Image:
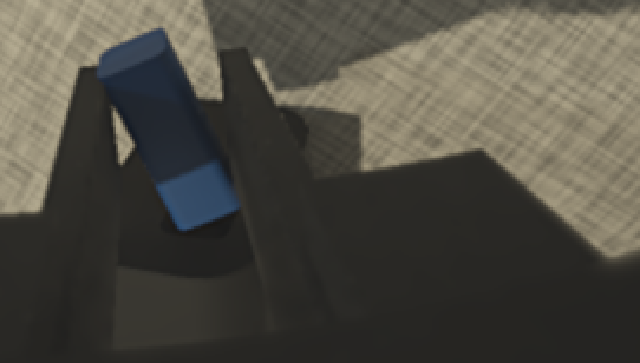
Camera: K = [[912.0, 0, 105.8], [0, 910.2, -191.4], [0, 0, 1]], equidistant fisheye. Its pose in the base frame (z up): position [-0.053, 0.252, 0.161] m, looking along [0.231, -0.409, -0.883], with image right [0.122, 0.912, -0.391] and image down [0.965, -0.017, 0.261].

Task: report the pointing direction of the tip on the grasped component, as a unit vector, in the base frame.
[0.94, 0.34, -0.02]

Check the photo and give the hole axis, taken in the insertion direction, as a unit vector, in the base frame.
[1.00, 0.00, 0.00]

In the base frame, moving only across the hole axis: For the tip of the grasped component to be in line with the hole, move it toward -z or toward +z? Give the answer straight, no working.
-z

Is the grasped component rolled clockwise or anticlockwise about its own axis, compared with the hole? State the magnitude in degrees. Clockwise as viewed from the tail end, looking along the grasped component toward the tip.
23 degrees anticlockwise

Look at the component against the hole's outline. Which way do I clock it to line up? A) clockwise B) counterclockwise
A

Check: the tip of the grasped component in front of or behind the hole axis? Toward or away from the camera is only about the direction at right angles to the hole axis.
In front

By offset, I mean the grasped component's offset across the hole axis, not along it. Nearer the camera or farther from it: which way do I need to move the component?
Farther from it.

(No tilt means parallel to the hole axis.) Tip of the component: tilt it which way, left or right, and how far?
19° to the left

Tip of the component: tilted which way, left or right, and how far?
19° to the right

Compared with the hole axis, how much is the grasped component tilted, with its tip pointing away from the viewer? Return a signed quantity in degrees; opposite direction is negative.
-6

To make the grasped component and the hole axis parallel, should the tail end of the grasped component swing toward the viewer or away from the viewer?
Toward

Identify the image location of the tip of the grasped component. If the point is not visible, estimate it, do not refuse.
[208, 201]

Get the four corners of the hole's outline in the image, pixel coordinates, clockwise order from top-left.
[179, 190], [244, 198], [224, 241], [155, 231]

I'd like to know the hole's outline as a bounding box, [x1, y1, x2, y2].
[155, 190, 244, 241]

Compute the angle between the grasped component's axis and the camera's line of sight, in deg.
59

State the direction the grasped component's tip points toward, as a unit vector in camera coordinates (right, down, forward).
[0.43, 0.90, 0.10]

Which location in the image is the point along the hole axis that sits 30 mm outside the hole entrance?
[185, 54]

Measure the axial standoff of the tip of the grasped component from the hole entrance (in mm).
6

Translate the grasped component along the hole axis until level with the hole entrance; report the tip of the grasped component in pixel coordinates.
[211, 230]

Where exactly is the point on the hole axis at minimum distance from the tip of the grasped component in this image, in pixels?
[198, 186]
